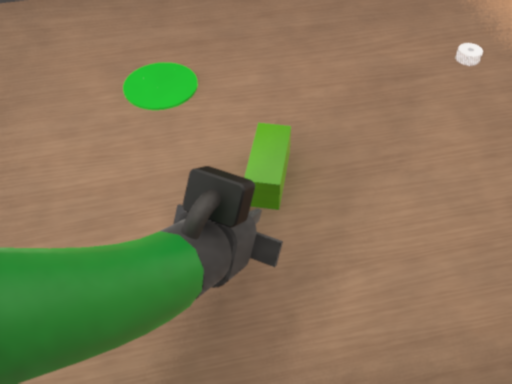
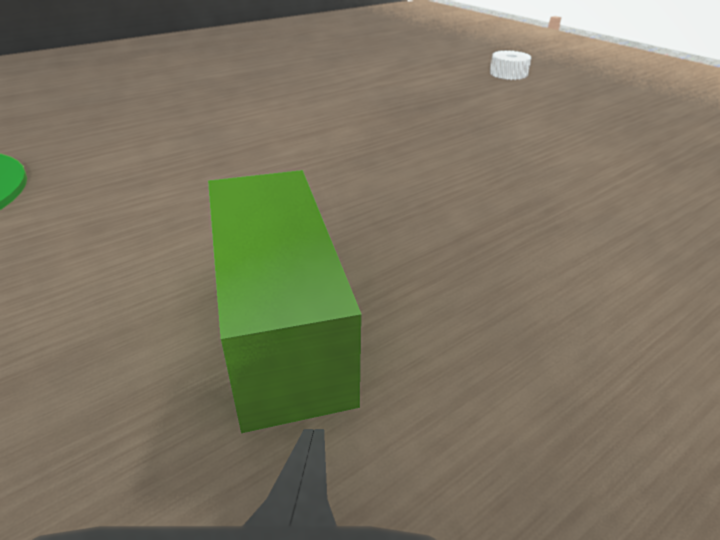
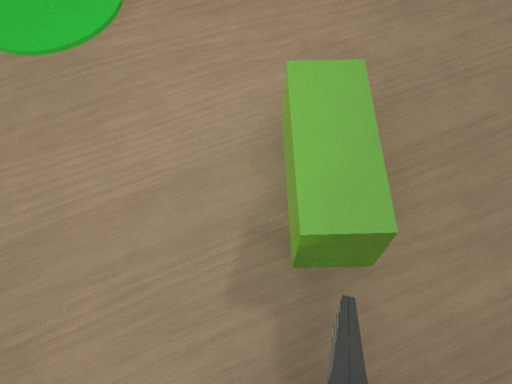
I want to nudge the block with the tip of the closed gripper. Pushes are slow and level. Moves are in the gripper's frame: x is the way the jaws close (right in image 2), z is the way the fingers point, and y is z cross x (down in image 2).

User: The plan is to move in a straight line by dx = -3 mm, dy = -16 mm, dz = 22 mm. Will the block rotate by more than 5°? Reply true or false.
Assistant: false
